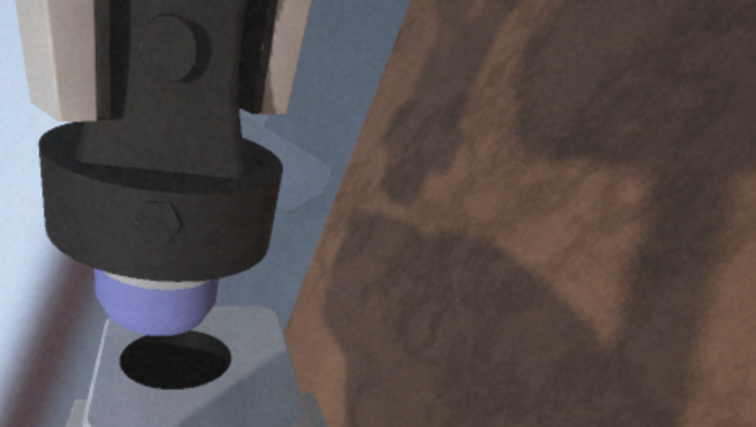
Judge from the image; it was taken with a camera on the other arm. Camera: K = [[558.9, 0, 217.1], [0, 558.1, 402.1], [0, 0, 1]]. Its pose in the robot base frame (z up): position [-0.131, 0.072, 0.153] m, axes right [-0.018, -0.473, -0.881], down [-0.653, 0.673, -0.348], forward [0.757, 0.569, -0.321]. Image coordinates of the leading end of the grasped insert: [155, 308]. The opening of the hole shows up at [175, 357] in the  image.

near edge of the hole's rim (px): [178, 389]
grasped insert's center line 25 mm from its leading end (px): [162, 184]
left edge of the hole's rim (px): [119, 360]
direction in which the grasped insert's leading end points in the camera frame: [-0.12, 0.77, 0.63]
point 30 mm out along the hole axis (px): [168, 222]
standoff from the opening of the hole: 12.9 mm
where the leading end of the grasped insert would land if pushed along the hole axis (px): [159, 361]
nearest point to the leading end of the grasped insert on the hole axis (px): [173, 304]
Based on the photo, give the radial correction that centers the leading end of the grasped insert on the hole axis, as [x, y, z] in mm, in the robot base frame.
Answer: [1.7, -1.5, -3.1]
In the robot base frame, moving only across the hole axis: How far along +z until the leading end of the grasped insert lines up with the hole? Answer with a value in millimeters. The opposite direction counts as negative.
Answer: -3.1
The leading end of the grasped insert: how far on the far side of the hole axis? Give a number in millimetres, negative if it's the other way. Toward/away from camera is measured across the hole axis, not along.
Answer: -1.4
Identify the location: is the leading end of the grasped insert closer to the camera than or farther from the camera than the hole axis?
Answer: closer
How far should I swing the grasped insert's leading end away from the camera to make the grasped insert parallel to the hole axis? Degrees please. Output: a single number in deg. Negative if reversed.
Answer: -3
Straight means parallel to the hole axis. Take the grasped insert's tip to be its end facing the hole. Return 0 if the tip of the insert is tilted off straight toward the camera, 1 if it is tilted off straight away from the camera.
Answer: 1
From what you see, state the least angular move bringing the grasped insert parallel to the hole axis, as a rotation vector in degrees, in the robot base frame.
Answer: [-7, 1, 2]
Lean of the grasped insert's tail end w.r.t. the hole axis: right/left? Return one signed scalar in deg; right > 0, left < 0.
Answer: 6
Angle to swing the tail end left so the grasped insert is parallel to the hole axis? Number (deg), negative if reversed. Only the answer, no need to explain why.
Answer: 6
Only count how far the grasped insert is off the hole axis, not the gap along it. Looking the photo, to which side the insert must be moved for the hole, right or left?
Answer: Right
